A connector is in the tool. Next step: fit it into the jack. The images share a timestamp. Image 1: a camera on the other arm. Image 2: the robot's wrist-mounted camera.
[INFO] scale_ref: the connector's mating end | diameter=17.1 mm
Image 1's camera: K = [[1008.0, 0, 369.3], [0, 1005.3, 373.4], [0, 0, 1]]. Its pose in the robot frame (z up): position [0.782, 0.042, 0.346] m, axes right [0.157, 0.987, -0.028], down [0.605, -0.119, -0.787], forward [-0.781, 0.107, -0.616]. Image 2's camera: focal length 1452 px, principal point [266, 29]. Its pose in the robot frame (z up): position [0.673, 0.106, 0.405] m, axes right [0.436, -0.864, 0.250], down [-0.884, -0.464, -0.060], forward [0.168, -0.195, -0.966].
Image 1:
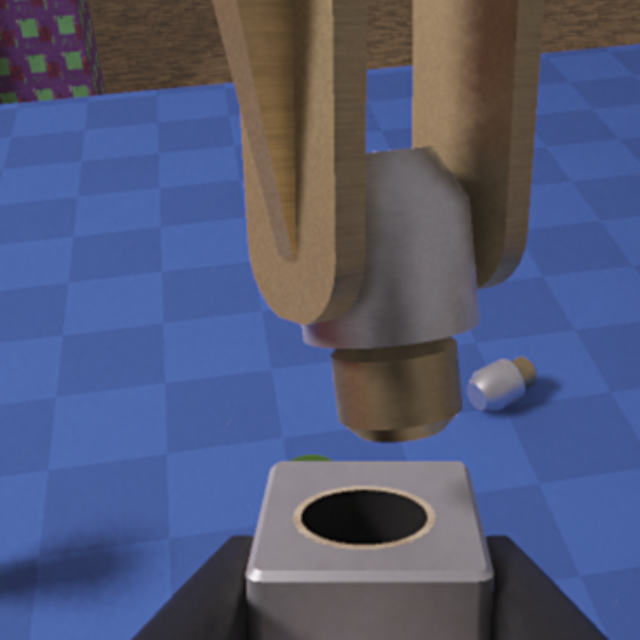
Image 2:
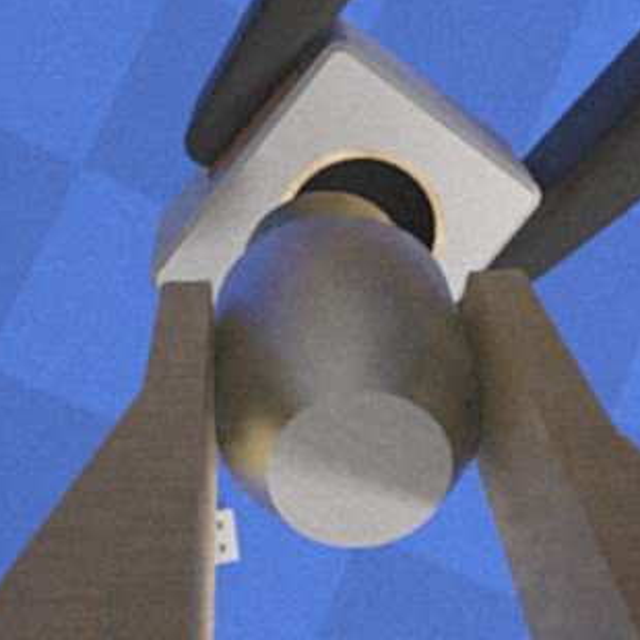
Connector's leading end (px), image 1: [402, 429]
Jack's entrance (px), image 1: [364, 515]
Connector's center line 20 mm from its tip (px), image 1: [386, 284]
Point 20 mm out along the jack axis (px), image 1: [363, 379]
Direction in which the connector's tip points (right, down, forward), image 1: [0.11, 0.97, 0.22]
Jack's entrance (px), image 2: [360, 230]
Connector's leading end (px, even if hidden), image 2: [321, 253]
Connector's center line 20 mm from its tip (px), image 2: [339, 356]
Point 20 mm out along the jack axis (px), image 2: [376, 296]
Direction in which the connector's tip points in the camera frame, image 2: [-0.05, -0.34, 0.94]
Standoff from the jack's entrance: 12.1 mm
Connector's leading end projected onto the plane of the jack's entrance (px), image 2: [315, 215]
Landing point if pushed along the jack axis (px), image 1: [401, 510]
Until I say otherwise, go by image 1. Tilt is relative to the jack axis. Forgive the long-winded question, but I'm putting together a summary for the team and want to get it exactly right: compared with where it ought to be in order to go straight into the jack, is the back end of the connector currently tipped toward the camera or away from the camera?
Away
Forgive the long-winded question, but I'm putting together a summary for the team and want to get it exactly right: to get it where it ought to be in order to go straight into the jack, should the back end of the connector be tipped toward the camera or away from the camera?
Toward
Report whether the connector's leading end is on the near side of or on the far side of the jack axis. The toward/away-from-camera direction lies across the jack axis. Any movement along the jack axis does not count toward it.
Far side
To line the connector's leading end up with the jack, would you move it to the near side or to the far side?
Near side
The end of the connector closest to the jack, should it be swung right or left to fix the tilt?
It should be swung left.
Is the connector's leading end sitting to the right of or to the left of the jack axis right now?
Right
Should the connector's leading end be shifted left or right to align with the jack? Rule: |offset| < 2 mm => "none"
Left
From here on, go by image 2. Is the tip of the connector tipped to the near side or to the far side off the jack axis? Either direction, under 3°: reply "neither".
Near side
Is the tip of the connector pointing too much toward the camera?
Yes
